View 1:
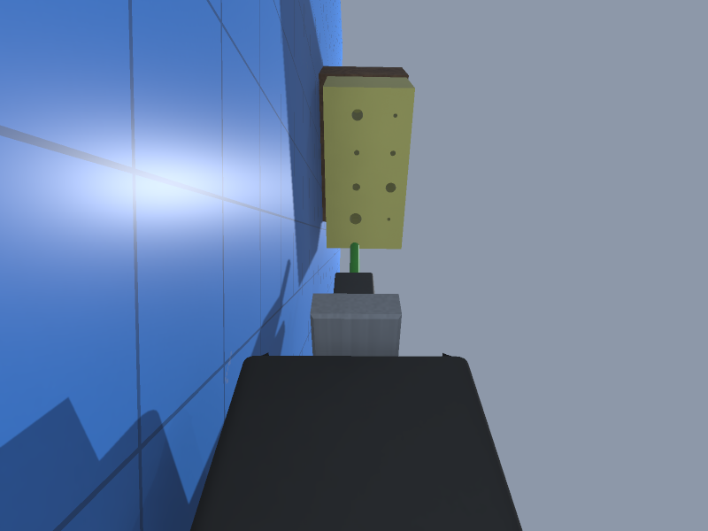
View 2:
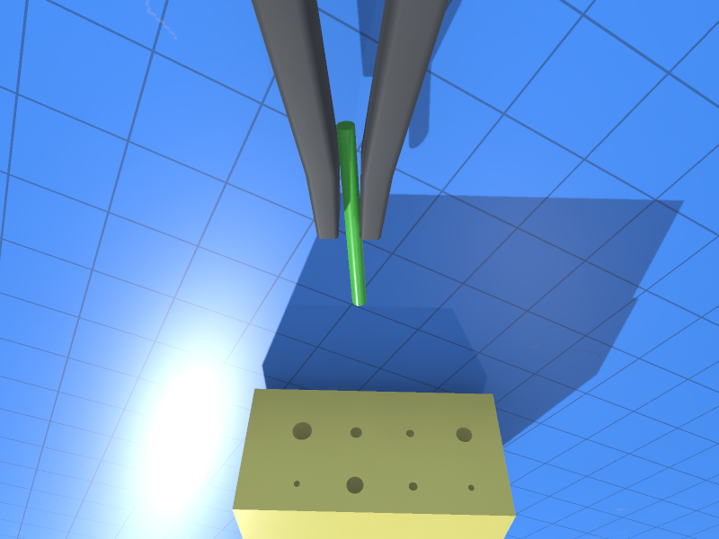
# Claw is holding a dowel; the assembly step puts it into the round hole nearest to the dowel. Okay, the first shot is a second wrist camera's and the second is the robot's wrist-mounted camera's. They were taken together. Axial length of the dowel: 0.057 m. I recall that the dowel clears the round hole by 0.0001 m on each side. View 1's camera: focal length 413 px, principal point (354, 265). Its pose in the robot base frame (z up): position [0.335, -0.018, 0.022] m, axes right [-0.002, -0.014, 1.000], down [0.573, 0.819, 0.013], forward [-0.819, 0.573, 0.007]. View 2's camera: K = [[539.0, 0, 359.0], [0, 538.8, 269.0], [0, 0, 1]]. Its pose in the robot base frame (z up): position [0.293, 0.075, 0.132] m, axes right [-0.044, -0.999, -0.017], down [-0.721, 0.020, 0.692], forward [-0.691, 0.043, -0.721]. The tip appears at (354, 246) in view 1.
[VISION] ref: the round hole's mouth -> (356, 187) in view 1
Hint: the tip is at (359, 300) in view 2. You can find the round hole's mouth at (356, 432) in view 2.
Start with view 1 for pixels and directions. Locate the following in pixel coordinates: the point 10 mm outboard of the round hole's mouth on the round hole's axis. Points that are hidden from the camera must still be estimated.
(356, 193)

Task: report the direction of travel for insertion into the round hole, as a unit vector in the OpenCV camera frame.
[0.00, -0.52, 0.85]

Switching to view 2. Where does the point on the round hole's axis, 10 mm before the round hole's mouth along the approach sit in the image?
(356, 418)

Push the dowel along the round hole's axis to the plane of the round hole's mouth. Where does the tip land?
(356, 430)

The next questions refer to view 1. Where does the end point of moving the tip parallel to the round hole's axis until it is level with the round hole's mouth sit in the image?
(354, 187)

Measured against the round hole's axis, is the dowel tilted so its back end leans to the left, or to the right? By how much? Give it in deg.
left, 0.3°

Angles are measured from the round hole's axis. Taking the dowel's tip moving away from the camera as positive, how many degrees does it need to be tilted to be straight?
3.9°
